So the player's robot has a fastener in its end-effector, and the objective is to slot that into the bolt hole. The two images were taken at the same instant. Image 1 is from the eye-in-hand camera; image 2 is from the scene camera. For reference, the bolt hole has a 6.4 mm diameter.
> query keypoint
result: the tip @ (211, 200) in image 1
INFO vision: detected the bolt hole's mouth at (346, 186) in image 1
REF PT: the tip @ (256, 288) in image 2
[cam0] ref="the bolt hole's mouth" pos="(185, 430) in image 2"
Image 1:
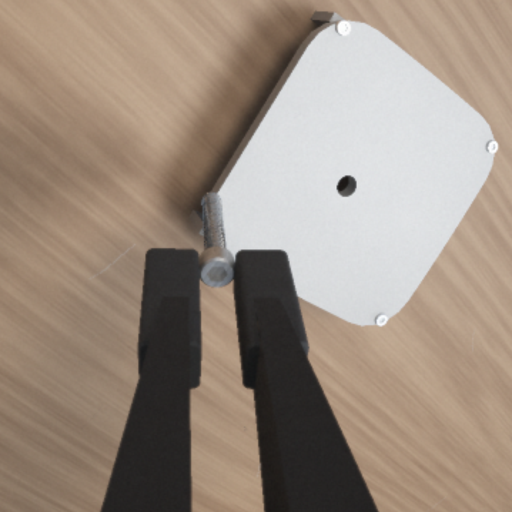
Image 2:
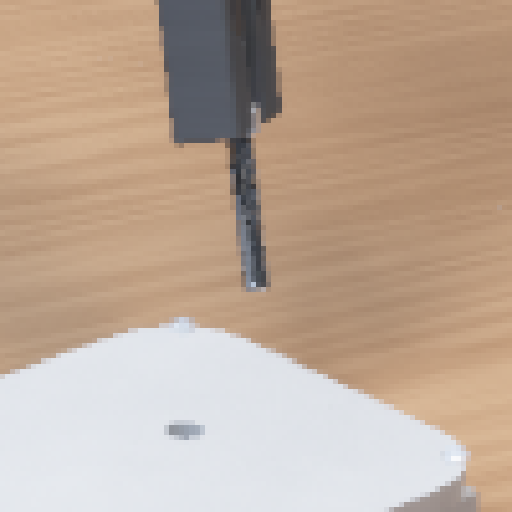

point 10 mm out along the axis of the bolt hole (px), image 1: (362, 196)
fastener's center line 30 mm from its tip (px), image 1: (216, 269)
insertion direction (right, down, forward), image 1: [-0.21, -0.33, 0.92]
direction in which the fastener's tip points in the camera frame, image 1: [-0.01, -0.52, 0.86]
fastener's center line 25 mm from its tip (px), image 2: (240, 144)
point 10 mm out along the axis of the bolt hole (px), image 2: (186, 375)
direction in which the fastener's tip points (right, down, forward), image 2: [0.12, 0.98, 0.18]
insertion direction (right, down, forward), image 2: [-0.01, 0.91, 0.42]
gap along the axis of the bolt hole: 8.1 mm
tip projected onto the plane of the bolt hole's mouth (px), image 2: (255, 331)
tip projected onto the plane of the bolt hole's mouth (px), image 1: (204, 190)
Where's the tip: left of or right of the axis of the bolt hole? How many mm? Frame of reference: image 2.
right, 11.2 mm
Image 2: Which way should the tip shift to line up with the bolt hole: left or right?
left
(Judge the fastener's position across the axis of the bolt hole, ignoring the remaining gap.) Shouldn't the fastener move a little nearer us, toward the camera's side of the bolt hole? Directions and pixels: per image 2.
Yes
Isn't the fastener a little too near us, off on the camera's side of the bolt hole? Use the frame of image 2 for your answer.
No
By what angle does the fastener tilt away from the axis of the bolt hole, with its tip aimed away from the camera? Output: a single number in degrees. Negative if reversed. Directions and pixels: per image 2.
-14
